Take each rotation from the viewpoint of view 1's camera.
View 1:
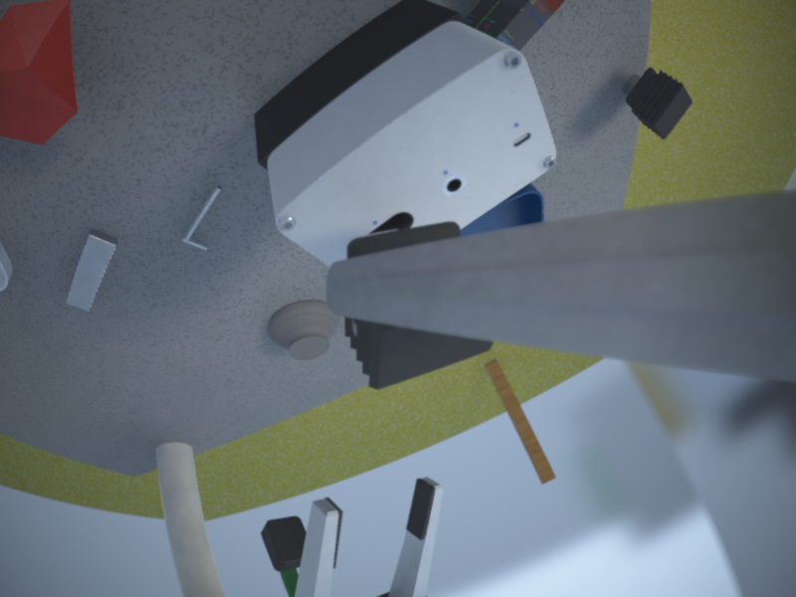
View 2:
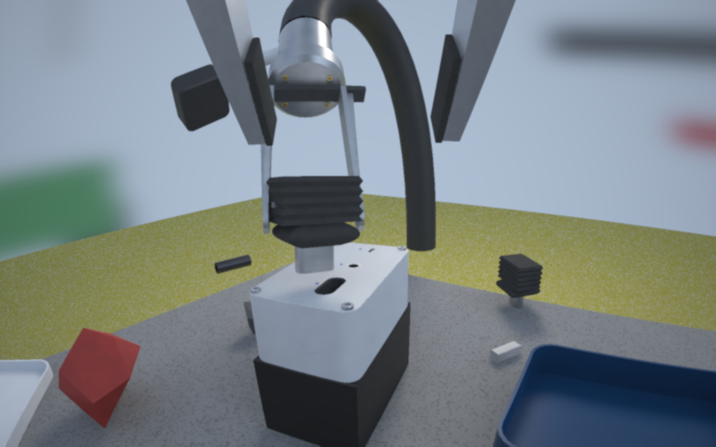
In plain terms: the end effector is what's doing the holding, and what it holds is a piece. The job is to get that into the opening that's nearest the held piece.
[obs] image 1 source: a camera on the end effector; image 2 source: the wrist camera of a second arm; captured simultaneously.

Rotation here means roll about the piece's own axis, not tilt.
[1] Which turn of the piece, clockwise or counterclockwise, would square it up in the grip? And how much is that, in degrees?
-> 18 deg clockwise

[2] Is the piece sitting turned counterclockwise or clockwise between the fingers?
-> counterclockwise
